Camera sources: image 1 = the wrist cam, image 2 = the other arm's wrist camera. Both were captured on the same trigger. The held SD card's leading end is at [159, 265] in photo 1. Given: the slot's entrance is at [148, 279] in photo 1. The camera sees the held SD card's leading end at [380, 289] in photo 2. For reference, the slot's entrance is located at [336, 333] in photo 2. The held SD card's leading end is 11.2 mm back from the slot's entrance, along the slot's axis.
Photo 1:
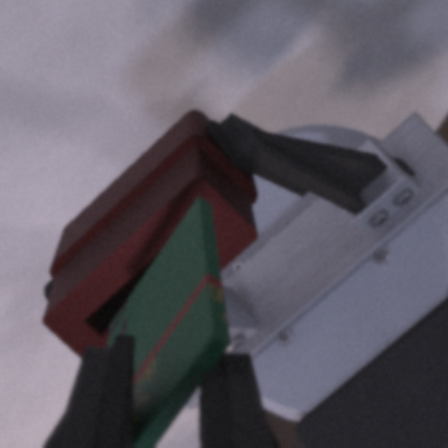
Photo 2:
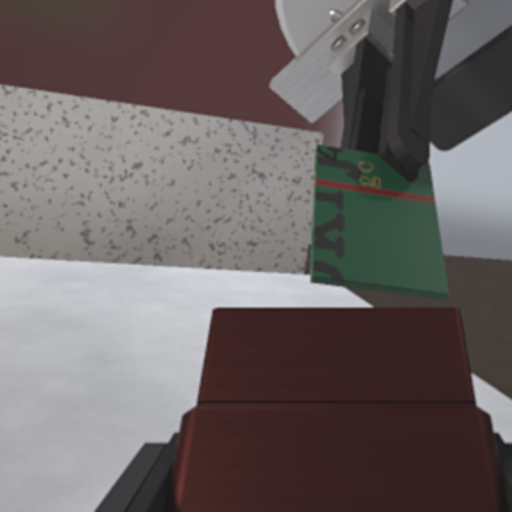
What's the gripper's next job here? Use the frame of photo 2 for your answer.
Turn the held SD card 13 degrees clockwise, as seen from its back end. Shift the held SD card 7.3 mm left and 4.9 mm to the near side. Then slide it straight in.

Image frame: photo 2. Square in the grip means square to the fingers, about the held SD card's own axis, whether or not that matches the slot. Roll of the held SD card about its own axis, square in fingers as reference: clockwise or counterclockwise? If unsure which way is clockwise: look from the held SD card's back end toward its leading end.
clockwise
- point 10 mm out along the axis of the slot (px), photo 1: [145, 314]
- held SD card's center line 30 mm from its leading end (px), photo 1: [158, 414]
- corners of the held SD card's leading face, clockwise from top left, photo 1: [198, 195], [211, 202], [121, 332], [109, 325]
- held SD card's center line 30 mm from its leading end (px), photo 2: [373, 163]
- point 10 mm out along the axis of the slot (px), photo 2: [336, 279]
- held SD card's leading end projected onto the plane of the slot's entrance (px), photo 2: [383, 349]
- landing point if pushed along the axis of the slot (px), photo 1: [161, 229]

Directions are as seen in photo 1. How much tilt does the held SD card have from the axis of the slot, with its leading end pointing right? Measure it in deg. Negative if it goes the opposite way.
-2
